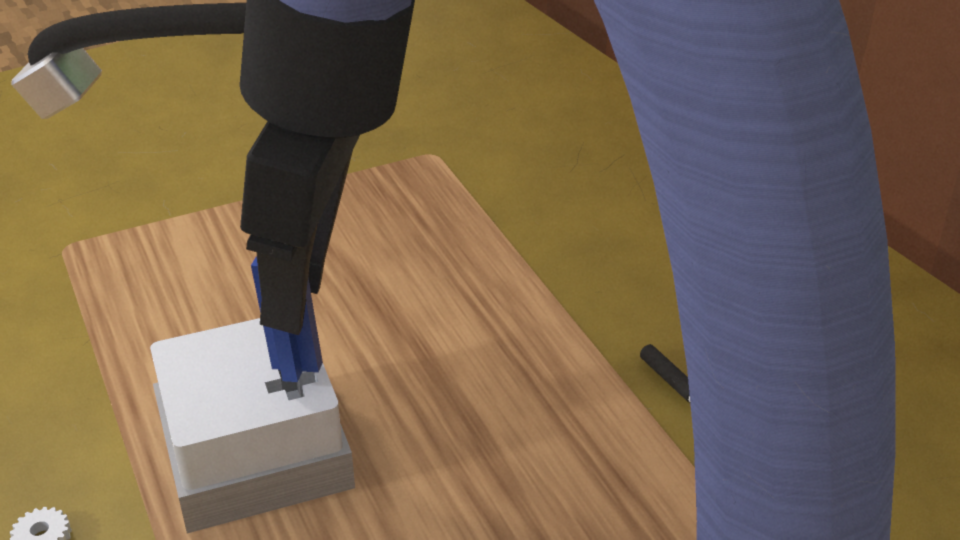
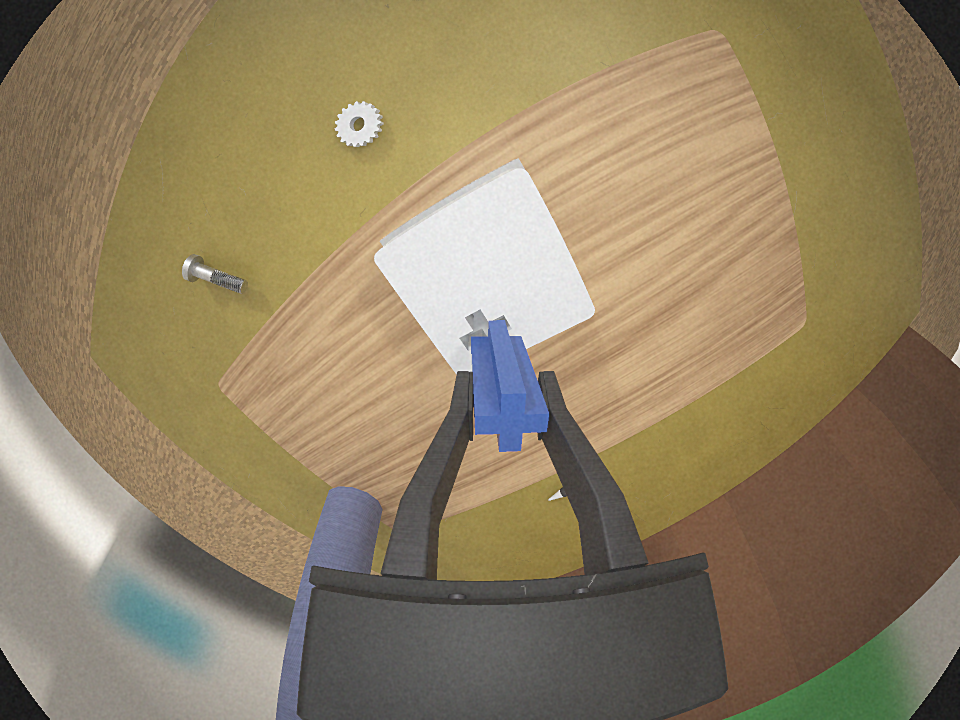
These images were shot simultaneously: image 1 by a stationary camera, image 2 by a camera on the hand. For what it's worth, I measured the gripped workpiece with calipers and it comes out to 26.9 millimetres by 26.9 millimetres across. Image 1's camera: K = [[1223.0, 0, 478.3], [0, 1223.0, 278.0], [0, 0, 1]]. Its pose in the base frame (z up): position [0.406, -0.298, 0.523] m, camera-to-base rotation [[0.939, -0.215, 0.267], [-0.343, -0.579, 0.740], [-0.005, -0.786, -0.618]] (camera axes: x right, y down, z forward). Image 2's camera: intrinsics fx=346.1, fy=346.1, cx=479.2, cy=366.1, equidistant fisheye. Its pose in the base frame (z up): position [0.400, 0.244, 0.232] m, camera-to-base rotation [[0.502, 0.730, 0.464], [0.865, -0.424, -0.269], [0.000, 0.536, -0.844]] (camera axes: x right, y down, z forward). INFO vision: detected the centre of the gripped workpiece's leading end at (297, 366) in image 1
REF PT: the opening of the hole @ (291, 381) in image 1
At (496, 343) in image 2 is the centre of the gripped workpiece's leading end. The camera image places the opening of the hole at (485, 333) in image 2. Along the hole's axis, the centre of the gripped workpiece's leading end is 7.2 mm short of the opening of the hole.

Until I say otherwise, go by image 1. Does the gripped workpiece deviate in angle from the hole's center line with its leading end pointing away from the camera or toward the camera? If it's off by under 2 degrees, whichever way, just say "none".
Toward
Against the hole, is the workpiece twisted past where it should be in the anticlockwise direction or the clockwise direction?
clockwise
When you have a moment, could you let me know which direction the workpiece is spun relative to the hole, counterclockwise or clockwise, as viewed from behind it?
Clockwise
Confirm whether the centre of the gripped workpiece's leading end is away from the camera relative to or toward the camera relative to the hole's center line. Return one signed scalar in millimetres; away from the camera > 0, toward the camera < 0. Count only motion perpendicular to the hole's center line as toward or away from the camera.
4.3
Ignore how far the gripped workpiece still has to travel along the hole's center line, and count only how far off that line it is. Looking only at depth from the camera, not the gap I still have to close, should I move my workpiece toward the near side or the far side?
Toward the near side.
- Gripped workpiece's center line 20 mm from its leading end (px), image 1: (292, 337)
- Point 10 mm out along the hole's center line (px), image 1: (289, 368)
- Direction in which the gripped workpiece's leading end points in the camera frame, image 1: [0.06, 0.82, 0.57]
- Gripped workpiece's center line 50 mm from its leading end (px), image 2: (506, 395)
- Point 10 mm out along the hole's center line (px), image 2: (485, 342)
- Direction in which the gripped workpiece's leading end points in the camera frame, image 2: [-0.04, -0.48, 0.88]
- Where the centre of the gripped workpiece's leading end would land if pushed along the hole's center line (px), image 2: (495, 337)
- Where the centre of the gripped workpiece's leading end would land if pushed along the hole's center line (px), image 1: (298, 375)
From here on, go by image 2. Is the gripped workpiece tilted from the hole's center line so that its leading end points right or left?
Left
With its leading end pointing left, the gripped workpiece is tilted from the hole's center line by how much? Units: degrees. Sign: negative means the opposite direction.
3
